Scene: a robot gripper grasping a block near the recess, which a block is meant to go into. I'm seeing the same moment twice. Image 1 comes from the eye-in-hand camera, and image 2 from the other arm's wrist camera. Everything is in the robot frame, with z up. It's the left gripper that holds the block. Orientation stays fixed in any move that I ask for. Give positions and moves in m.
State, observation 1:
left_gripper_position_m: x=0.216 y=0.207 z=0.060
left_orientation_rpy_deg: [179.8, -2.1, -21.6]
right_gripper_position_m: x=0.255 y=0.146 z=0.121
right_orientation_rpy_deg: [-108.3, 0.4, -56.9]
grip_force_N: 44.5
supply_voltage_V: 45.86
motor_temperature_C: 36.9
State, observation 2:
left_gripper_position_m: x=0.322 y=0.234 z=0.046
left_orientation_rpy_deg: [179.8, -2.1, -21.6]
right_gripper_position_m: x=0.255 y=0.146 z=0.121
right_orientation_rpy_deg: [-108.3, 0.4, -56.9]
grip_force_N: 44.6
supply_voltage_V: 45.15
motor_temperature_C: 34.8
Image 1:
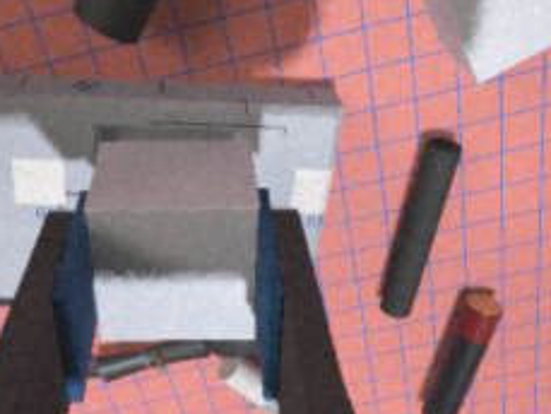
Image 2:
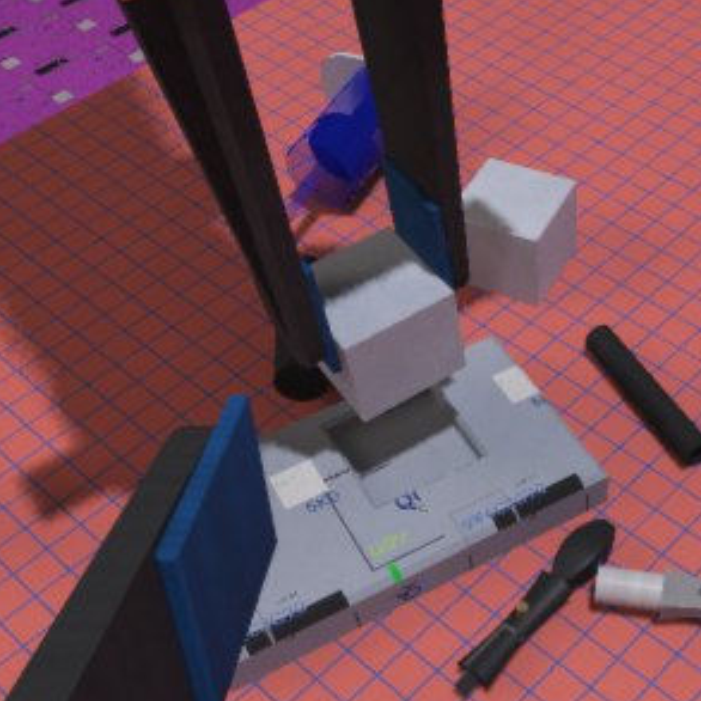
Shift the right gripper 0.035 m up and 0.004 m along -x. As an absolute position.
x=0.251 y=0.146 z=0.156
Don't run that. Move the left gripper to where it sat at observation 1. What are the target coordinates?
x=0.216 y=0.207 z=0.060
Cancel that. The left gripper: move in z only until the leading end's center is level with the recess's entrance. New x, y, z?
x=0.322 y=0.234 z=0.026
